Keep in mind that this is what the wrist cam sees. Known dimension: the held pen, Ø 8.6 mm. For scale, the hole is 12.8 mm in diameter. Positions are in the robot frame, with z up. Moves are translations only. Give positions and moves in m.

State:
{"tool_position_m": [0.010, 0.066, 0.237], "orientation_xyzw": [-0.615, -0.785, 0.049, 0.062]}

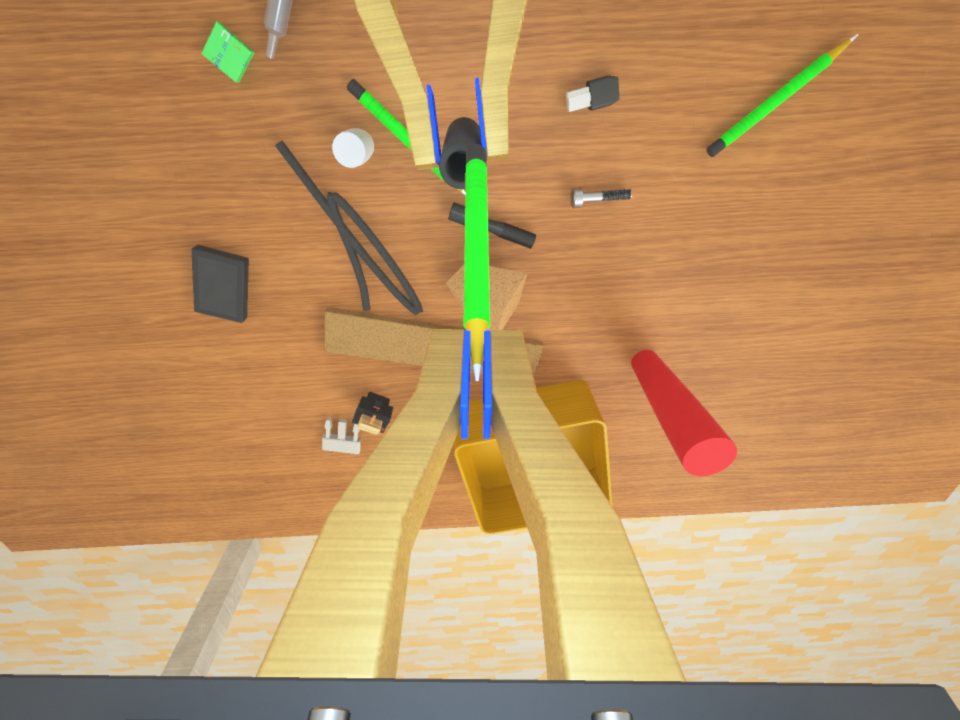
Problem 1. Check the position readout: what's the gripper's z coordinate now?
0.237 m
